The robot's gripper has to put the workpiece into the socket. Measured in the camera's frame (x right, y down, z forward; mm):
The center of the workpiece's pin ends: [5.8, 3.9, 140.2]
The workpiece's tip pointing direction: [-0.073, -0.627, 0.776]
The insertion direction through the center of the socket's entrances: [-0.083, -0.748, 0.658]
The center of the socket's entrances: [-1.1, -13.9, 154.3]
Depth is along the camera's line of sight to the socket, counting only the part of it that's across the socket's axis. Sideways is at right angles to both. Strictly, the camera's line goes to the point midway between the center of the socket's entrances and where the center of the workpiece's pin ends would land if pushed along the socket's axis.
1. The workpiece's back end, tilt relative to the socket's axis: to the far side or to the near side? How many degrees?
near side, 10°

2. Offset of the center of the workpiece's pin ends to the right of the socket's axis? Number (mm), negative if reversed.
5

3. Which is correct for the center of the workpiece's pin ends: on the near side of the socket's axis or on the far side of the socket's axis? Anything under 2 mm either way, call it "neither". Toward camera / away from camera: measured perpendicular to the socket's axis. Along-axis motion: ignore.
neither
